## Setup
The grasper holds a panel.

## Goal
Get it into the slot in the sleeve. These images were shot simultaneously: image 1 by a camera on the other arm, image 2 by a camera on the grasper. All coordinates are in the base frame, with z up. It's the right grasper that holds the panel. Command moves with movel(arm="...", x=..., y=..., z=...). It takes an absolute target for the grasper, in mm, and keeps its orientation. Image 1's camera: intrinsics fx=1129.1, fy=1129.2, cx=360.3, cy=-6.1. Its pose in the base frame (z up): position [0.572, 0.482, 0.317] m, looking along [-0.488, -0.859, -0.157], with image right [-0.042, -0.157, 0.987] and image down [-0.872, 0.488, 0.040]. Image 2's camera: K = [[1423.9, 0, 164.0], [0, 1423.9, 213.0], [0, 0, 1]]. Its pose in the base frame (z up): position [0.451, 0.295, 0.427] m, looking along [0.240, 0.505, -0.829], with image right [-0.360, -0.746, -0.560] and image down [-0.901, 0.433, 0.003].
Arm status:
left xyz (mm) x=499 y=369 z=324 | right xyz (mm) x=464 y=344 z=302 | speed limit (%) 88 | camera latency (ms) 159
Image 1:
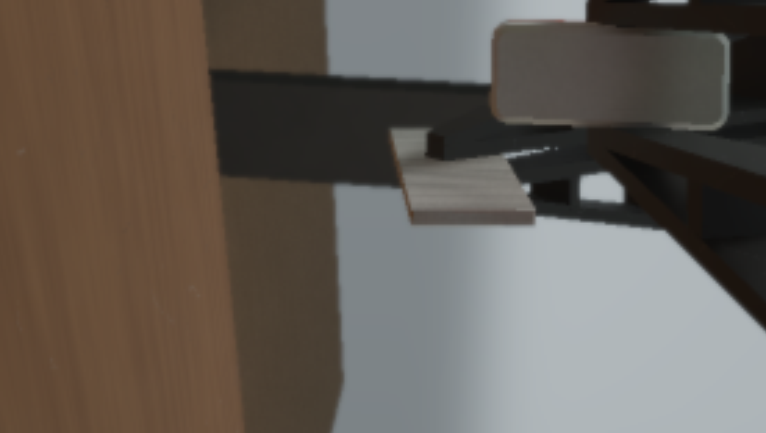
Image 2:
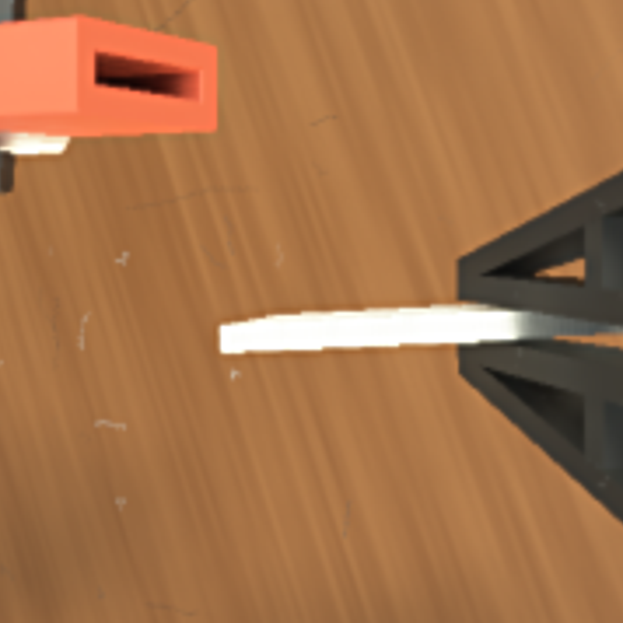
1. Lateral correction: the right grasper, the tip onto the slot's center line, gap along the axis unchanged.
movel(arm="right", x=485, y=334, z=317)
